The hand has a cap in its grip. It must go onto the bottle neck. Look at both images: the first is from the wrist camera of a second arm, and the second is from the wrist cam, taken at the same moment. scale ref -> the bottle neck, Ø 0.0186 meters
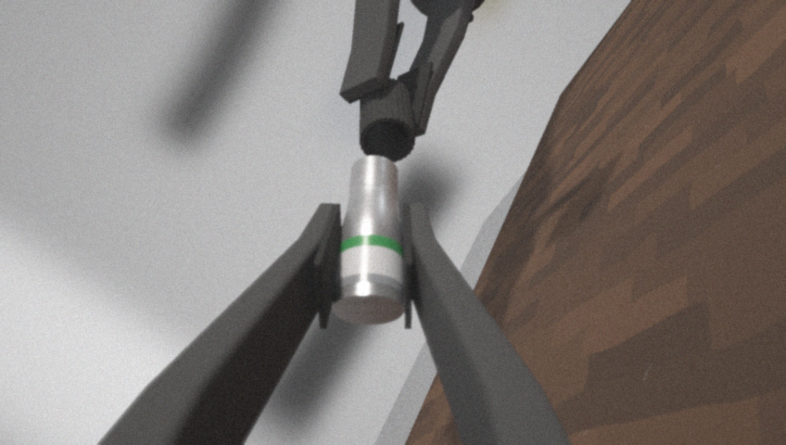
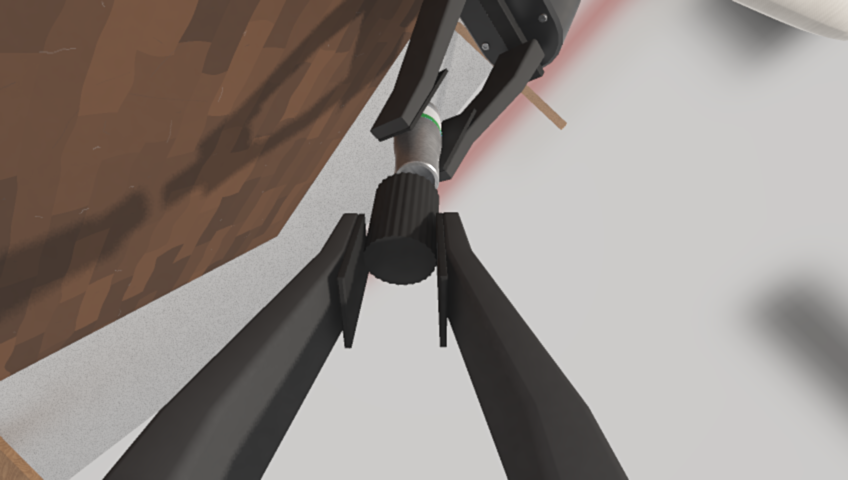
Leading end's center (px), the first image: [387, 141]
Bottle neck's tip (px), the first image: [374, 171]
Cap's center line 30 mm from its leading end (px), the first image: [385, 102]
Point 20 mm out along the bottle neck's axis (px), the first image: [376, 136]
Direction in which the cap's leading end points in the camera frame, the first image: [0.05, 0.74, -0.67]
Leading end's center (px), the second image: [407, 198]
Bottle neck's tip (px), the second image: [416, 181]
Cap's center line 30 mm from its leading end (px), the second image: [400, 257]
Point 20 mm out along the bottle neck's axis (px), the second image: [415, 210]
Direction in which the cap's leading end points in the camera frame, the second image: [0.04, -0.71, 0.70]
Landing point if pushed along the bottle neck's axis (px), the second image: [408, 173]
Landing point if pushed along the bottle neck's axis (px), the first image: [386, 172]

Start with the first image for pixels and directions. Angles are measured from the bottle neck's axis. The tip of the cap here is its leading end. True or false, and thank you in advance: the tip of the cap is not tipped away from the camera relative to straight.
True

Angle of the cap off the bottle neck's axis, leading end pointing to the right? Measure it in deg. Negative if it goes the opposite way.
3

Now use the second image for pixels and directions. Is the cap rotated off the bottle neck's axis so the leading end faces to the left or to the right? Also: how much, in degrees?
Right, 3°

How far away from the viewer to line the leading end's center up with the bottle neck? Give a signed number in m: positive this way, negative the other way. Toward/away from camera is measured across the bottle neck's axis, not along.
0.0036

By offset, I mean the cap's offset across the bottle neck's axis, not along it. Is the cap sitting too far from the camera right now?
No

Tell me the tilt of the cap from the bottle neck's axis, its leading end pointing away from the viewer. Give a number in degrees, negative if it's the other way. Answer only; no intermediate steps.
-6

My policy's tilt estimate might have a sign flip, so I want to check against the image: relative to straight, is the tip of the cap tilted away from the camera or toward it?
The tip is tilted toward the camera.
